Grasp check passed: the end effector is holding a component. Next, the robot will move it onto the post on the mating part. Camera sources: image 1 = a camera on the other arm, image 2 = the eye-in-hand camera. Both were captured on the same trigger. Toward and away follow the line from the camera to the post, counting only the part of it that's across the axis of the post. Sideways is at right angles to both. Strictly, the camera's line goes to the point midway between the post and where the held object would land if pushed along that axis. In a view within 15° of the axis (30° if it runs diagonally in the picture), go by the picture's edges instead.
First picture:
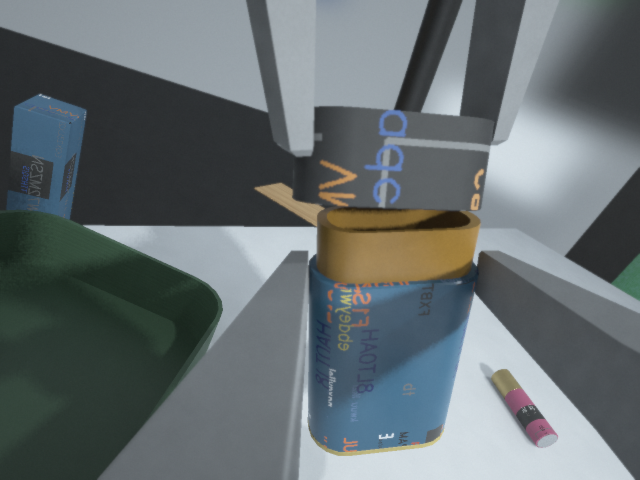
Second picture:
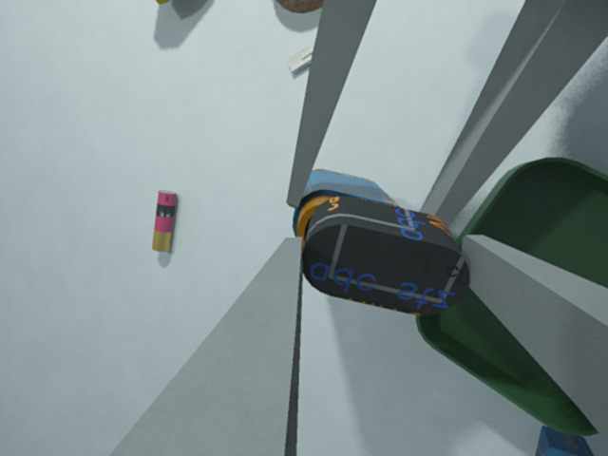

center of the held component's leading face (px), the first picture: (385, 203)
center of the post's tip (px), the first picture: (397, 216)
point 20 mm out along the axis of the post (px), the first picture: (404, 157)
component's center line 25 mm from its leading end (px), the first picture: (393, 121)
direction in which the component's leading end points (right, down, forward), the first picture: [-0.05, 0.97, 0.22]
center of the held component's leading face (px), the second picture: (378, 238)
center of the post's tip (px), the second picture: (358, 240)
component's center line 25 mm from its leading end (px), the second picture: (382, 271)
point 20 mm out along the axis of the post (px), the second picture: (365, 257)
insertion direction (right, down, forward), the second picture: [0.02, -0.31, 0.95]
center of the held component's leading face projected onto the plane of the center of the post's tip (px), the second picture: (375, 233)
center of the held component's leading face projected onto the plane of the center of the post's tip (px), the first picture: (383, 222)
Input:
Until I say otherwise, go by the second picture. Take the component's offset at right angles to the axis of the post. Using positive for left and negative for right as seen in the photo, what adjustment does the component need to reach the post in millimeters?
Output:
+8.3 mm
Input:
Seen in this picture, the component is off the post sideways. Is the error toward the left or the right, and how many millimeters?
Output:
Toward the right, 8.3 mm
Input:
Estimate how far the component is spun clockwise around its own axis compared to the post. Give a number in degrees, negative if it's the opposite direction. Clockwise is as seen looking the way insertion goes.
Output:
-1
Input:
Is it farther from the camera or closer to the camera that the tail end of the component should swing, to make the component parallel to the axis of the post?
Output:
closer
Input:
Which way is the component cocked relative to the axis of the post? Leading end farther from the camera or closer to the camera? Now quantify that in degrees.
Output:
closer, 6°
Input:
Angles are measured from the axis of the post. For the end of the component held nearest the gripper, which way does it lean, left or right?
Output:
left
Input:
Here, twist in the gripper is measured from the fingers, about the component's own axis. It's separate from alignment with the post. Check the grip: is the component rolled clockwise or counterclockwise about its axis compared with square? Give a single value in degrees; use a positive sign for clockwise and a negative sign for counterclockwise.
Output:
12
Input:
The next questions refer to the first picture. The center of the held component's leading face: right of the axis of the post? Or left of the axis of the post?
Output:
left
